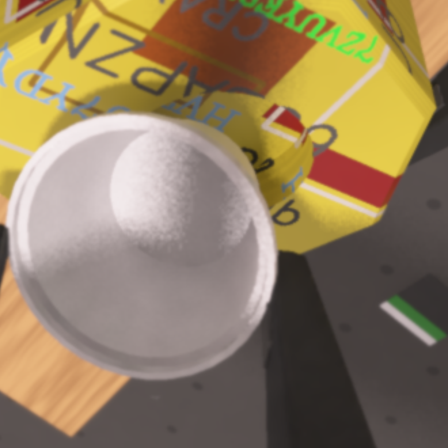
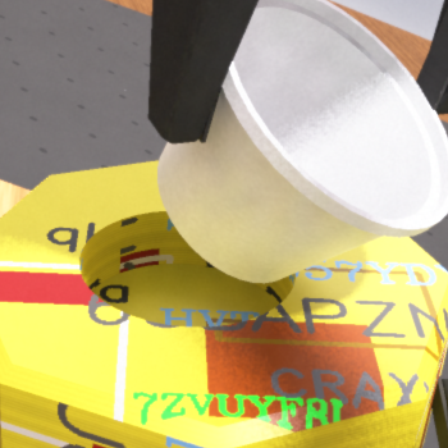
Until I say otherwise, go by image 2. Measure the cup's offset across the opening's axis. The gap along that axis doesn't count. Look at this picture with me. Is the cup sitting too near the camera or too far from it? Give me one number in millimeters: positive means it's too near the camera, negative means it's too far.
-2.6 mm

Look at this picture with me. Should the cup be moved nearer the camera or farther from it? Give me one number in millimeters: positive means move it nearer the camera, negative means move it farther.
+2.6 mm

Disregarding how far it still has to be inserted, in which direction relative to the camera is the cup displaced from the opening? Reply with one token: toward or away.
away

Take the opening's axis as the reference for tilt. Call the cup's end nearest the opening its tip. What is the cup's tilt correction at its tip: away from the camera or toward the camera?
The tip needs 17° toward the camera.

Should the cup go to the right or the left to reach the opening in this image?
The left

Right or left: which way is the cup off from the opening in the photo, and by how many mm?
Right, 5.5 mm

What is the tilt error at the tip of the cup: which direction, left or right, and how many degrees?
Left, 32°

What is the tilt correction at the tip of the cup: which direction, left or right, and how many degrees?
Right, 32°
